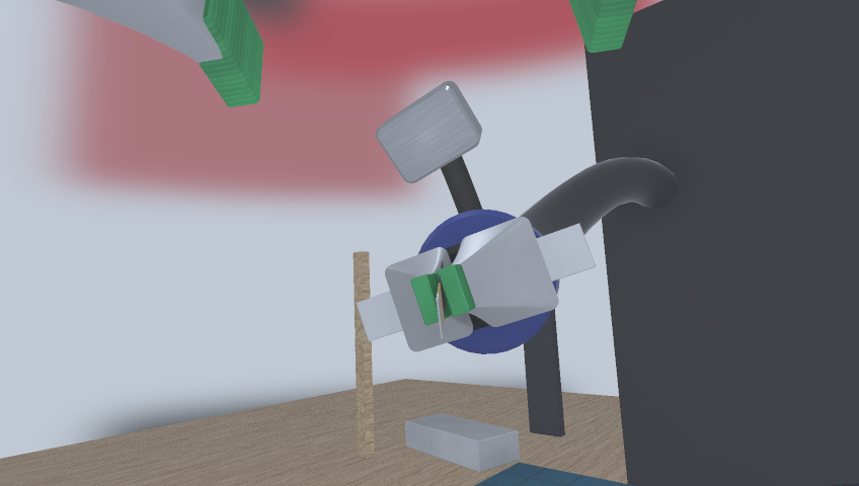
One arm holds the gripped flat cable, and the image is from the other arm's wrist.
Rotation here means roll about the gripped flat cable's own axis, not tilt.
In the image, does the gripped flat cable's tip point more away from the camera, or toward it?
Toward
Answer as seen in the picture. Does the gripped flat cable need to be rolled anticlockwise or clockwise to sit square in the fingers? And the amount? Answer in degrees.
19° anticlockwise
